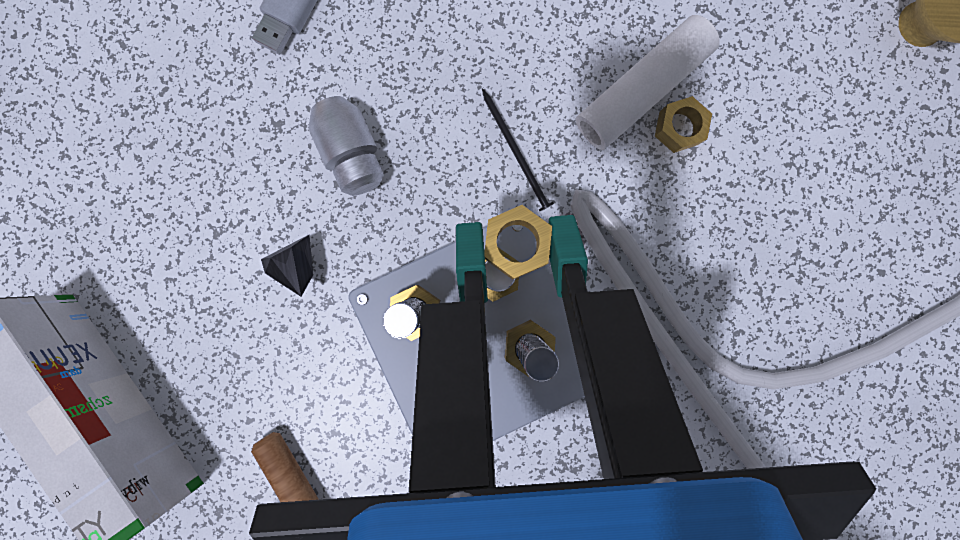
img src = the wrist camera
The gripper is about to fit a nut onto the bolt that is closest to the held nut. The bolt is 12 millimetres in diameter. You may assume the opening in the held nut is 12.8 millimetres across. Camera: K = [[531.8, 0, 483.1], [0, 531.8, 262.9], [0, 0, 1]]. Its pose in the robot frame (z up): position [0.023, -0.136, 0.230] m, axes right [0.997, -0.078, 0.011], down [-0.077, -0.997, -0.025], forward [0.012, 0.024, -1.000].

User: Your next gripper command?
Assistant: Swing the nut's rear end 2.8 degrees toward the bottom of the picture, pivoting on its leading end. Move the nut 5 mm to the left and 9 mm toward the bottom of the picture. Then slide it straight on.
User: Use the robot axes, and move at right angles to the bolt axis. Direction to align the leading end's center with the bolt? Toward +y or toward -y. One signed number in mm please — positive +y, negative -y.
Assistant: -9
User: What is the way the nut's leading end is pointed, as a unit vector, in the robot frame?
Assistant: [0.02, -0.05, -1.00]
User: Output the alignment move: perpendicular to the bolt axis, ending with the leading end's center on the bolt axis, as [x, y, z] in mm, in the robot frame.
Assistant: [-6.0, -8.6, 0.0]
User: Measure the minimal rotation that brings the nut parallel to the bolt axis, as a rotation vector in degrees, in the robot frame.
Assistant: [3, 1, 0]
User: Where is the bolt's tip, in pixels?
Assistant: (498, 273)
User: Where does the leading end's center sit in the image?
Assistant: (516, 244)
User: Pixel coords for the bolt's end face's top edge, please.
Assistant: (498, 256)
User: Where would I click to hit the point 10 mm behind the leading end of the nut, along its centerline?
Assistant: (518, 241)
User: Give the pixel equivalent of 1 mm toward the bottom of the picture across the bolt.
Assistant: 3.0
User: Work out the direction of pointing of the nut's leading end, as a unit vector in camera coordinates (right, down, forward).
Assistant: [0.01, 0.07, 1.00]
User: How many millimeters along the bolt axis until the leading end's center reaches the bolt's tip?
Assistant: Can't tell exactly from nearly end-on: roughly 0 to 14 mm. A look from the side would help.
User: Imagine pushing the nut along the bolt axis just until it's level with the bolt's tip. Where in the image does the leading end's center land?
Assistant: (514, 246)
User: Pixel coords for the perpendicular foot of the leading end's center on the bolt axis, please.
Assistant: (499, 273)
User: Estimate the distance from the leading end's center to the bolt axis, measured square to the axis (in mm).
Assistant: 11 mm
